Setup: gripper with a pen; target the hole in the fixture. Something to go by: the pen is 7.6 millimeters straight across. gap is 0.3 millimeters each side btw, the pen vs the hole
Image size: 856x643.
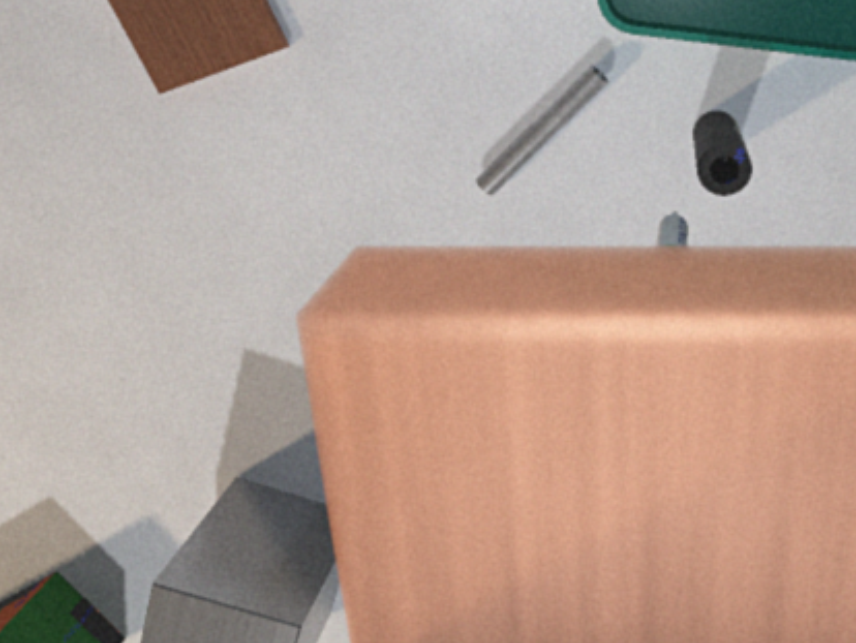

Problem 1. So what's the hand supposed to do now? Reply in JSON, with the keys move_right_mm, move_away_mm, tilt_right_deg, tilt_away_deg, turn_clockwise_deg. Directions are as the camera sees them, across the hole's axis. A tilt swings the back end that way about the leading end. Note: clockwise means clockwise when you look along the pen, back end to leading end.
{"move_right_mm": 14.8, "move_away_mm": -10.2, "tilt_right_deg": 2, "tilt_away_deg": 2, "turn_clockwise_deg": 0}
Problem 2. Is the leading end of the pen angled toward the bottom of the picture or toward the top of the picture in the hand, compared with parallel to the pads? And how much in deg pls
down, 3 degrees
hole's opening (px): x=724, y=169
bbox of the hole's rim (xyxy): [709, 155, 739, 184]
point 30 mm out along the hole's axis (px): x=734, y=213
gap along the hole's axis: 1.4 mm
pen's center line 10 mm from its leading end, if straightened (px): x=675, y=227
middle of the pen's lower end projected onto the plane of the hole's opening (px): x=674, y=210
